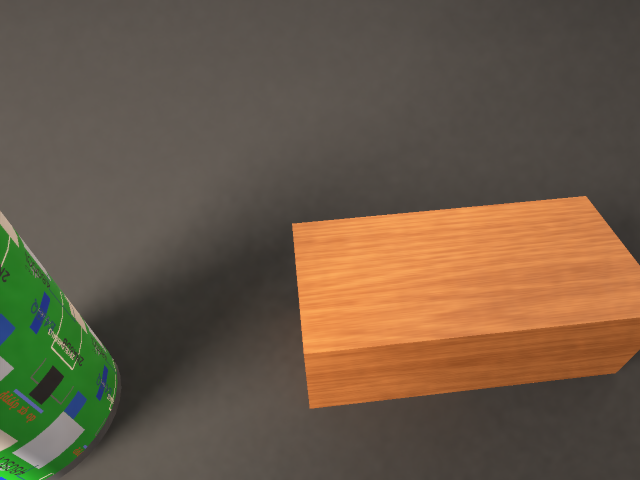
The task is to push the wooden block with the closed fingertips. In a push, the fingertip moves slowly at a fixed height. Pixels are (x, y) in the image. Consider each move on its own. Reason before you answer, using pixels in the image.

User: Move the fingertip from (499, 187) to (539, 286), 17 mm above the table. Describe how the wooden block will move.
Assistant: Center of mass: (453, 298)
Looking along the push, its line passes 42 mm left of the center of mass.
Pushing on the left turns it clockwise.
Answer: It slides, and turns clockwise by about 20° (seen from above).

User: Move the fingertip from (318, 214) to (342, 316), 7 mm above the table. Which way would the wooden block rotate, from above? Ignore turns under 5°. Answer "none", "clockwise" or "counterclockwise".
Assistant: Center of mass: (453, 298)
Looking along the push, its line passes 47 mm right of the center of mass.
Pushing on the right turns it counterclockwise.
Answer: counterclockwise

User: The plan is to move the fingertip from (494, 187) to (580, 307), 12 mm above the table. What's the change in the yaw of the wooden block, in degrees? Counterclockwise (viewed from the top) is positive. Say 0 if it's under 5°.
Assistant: Center of mass: (453, 298)
Looking along the push, its line passes 59 mm left of the center of mass.
Pushing on the left turns it clockwise.
Answer: -24

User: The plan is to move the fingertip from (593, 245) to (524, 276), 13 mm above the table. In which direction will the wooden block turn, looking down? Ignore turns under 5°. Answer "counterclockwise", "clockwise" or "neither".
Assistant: Center of mass: (453, 298)
The line of the push goes through the center of mass.
That leaves almost no lever to turn it.
Answer: neither

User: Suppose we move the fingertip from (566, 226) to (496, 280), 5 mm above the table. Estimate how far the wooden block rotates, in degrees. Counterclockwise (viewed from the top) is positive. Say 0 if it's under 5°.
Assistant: Center of mass: (453, 298)
The line of the push goes through the center of mass.
The fingertip meets that side 59° from head-on, so it slides along it, and the force ends up left of the center of mass.
That turns it clockwise.
Answer: -11

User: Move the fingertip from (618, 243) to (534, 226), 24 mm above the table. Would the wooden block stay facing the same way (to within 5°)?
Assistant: Center of mass: (453, 298)
Looking along the push, its line passes 55 mm right of the center of mass.
Pushing on the right turns it counterclockwise.
Answer: No
